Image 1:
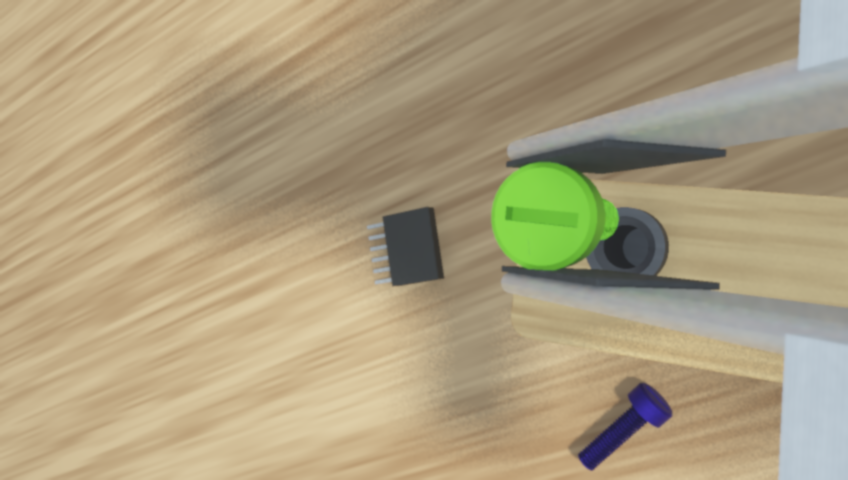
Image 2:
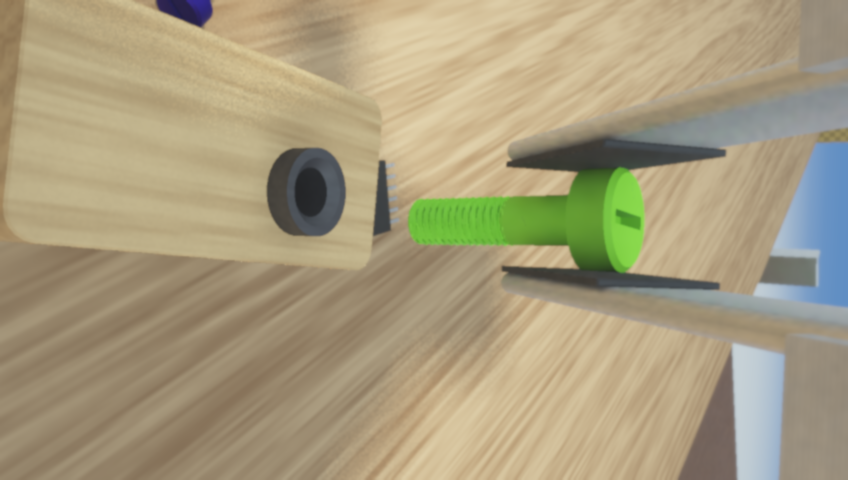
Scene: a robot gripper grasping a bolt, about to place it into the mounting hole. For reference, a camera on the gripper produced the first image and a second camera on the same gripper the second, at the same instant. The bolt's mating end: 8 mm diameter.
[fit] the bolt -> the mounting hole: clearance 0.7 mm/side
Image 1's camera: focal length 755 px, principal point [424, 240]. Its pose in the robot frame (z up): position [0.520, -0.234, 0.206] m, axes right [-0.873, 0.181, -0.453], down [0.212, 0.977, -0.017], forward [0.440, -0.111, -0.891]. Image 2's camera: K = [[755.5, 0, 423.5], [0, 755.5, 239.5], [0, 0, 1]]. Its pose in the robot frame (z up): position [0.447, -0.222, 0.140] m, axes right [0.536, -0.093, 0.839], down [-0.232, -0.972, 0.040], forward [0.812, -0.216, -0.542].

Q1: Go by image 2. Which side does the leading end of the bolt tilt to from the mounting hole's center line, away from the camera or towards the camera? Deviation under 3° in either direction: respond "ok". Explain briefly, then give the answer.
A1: If it were straight, the bolt would be seen about 57° from end-on
It's seen about 55° from end-on
Its tail end leans 57 - 55 = 2° towards the camera, so its leading end points away from the camera
So: ok
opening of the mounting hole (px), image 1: [623, 246]
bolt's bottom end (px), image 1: [597, 218]
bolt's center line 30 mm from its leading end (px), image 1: [553, 217]
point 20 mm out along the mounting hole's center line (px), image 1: [600, 245]
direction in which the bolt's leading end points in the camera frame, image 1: [0.42, -0.02, 0.91]
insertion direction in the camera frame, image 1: [0.45, 0.02, 0.89]
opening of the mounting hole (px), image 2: [317, 192]
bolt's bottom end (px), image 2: [420, 221]
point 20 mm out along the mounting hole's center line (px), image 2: [406, 193]
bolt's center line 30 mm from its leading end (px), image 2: [585, 220]
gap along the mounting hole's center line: 23.2 mm
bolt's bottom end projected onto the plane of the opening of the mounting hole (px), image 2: [316, 218]
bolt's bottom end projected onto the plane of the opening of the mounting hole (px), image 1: [624, 223]
